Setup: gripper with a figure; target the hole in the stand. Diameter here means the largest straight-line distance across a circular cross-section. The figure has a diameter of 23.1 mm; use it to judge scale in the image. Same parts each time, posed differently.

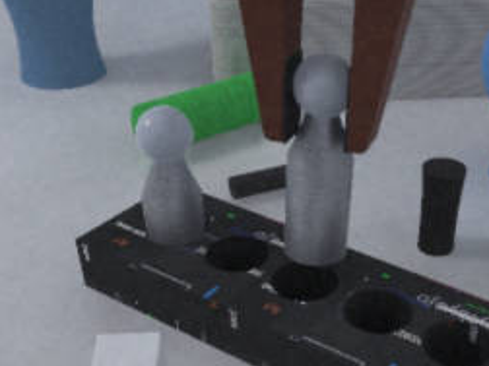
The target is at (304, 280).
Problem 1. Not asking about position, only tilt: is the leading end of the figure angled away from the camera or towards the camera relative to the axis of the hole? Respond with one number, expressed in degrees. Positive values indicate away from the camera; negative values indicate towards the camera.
-3

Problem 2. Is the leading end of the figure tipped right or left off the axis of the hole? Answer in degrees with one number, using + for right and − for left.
-3

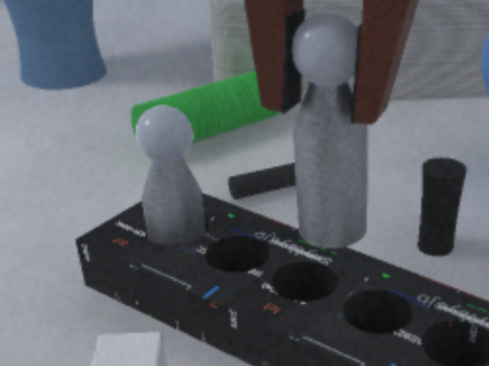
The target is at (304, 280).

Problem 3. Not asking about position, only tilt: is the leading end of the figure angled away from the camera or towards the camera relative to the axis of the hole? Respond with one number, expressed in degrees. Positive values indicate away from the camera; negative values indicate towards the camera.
+2

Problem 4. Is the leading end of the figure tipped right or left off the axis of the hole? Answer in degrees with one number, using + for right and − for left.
+2

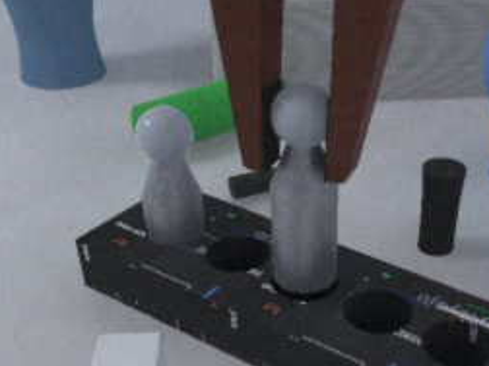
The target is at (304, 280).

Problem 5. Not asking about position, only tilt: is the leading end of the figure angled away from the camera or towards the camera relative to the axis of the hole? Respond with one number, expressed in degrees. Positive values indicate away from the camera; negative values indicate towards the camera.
-1

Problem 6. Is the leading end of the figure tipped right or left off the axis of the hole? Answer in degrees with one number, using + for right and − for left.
0

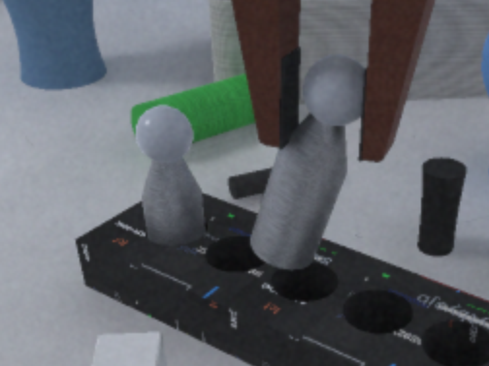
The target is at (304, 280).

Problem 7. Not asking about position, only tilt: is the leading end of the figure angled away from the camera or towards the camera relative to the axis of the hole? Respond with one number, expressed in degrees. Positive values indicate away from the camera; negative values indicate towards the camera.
+5

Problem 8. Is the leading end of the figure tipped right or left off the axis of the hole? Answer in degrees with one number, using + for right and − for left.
-16

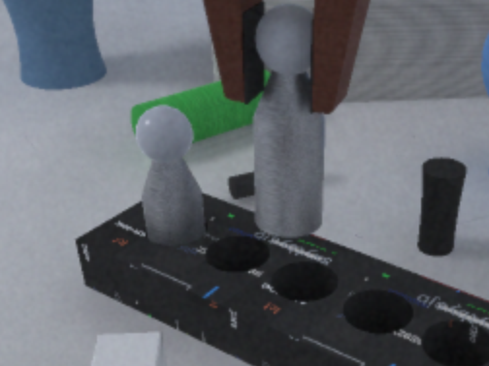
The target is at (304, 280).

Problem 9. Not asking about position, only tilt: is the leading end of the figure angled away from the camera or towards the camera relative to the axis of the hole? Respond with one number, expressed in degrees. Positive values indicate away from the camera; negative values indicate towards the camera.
-4

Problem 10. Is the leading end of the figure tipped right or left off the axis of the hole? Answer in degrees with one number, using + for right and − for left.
-1

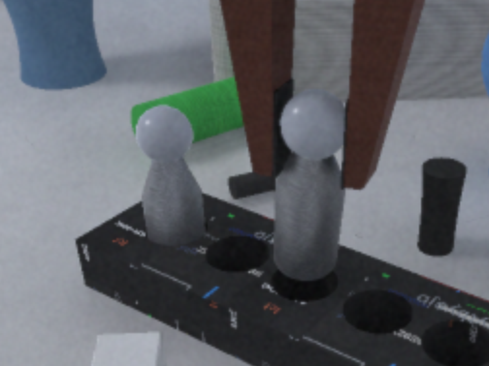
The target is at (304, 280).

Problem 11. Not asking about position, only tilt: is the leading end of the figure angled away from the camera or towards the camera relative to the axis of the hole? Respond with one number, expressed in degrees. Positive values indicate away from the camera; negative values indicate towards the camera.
+16

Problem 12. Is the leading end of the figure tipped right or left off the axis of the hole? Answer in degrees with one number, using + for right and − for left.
-3

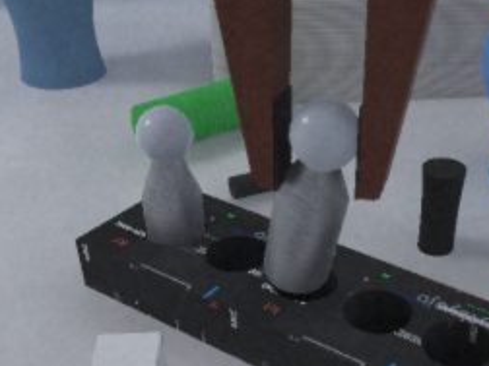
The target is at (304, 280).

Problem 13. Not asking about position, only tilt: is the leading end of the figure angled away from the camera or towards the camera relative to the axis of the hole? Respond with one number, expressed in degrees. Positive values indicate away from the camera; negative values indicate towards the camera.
+17

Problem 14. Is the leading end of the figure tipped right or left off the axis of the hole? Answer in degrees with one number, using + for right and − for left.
-8
